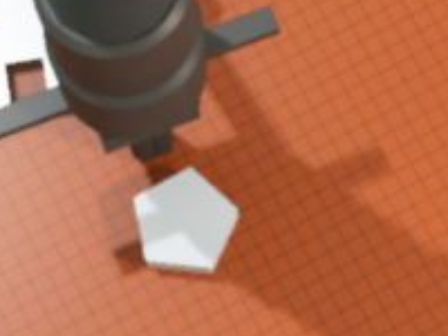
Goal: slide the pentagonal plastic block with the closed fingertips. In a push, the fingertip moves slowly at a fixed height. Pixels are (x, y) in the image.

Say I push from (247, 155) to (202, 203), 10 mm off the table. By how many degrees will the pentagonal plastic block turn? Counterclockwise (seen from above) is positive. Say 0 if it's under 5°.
0
